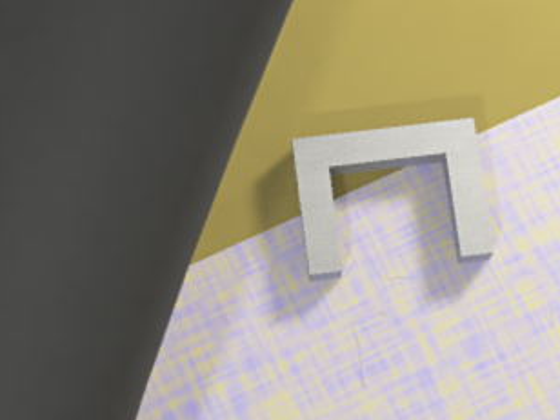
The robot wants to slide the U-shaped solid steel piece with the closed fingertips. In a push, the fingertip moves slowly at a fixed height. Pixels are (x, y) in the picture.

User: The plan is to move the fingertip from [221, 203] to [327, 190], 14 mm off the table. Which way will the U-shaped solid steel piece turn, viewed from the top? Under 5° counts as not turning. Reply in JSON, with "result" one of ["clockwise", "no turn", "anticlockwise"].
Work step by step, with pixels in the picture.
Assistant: In the picture, it goes mostly right.
The center of mass is at [389, 184].
The push's line passes through the center of mass.
Pushing right, through the center of mass, slides it with almost no turn.
Answer: {"result": "no turn"}
